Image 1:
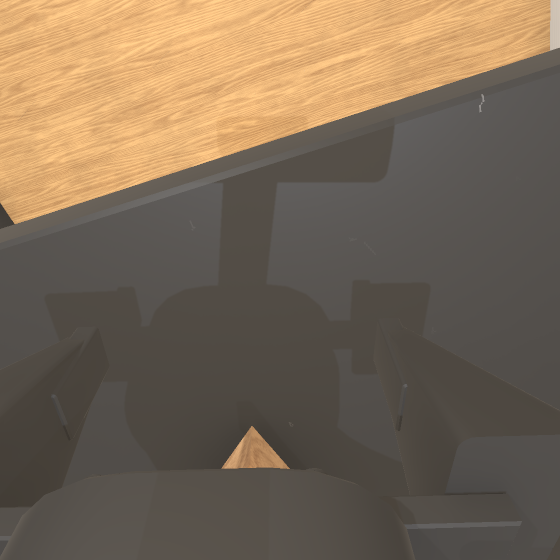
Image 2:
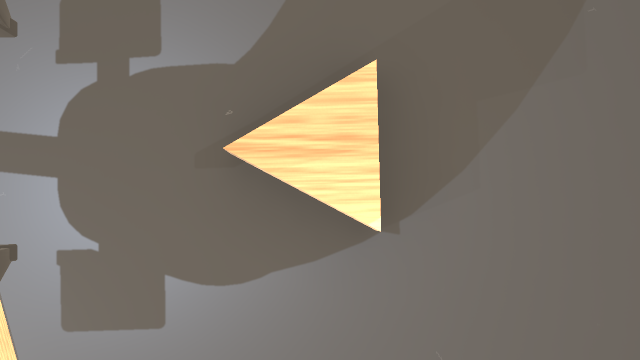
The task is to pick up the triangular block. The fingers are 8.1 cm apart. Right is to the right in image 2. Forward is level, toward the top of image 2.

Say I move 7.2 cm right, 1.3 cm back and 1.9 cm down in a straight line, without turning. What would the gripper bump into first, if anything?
Nothing
